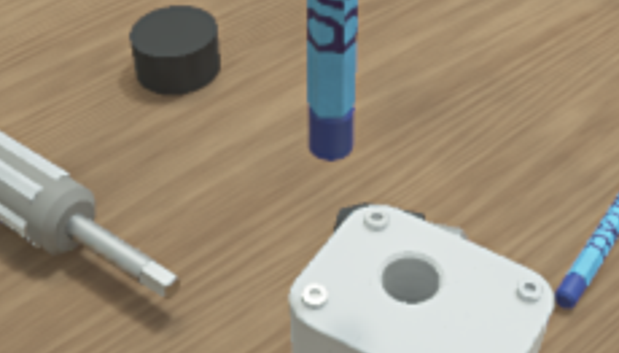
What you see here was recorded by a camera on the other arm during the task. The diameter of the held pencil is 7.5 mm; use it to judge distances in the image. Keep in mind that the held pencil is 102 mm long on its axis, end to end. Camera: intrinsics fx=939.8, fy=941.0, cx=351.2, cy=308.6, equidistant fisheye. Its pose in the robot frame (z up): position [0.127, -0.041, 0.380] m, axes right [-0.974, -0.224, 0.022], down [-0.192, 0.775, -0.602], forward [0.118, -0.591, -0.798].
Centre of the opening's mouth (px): (411, 277)
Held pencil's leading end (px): (330, 149)
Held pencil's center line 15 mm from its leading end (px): (331, 79)
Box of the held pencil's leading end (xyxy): [314, 138, 346, 161]
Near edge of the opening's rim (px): (410, 301)
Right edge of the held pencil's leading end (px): (347, 150)
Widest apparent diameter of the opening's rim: 60 px
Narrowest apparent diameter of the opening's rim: 47 px
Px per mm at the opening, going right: 5.3
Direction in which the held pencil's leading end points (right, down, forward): [-0.02, 0.60, 0.80]
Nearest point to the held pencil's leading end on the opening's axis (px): (423, 165)
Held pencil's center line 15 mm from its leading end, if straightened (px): (331, 79)
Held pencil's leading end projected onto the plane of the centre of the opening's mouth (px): (329, 262)

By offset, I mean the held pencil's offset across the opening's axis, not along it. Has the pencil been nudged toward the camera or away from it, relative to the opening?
Away from it

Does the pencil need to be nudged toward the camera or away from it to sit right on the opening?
Toward it

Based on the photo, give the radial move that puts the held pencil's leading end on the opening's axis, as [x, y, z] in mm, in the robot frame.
[-15.6, -0.1, 0.0]

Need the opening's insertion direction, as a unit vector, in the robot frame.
[0.00, 0.00, -1.00]

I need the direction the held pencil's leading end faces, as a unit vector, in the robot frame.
[0.00, 0.00, -1.00]
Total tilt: 0.3°
